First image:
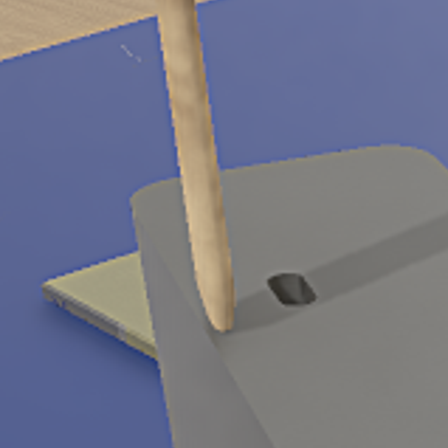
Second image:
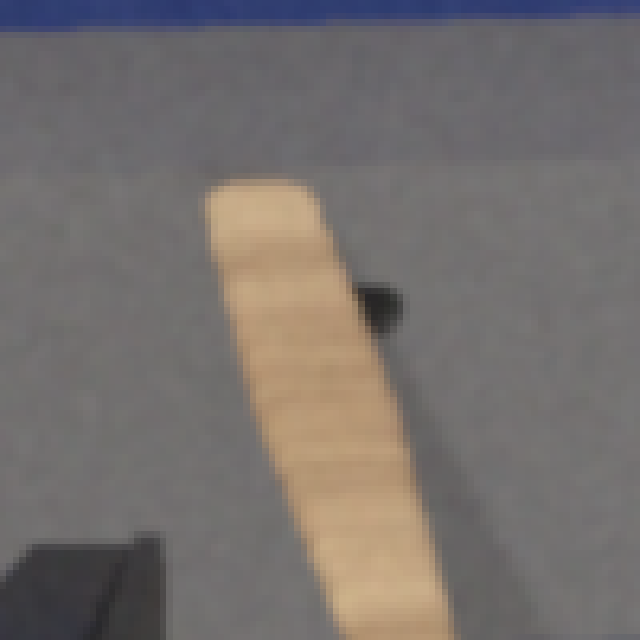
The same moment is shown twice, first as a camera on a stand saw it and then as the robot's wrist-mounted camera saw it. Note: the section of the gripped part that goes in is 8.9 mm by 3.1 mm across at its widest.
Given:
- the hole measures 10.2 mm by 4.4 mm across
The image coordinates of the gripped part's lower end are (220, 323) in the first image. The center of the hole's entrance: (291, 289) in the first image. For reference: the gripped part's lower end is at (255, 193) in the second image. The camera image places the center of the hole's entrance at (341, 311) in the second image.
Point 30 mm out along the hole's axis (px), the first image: (258, 35)
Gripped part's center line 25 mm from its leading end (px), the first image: (189, 101)
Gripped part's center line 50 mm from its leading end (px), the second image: (322, 399)
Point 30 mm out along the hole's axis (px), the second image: (350, 427)
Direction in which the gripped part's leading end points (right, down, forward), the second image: [-0.14, -0.34, 0.93]
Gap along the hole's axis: 0.4 mm
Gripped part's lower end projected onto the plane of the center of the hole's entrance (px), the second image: (255, 192)
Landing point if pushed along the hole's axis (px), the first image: (221, 326)
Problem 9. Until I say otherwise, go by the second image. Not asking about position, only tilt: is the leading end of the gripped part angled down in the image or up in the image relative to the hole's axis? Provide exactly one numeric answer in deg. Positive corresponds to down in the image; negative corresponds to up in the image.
-1
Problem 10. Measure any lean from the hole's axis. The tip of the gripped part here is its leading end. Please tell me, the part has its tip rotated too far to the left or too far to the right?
Too far to the left.
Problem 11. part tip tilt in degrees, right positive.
-5
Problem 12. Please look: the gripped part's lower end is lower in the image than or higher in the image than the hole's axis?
Higher
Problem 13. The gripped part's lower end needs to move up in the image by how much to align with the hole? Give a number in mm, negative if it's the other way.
-9.9
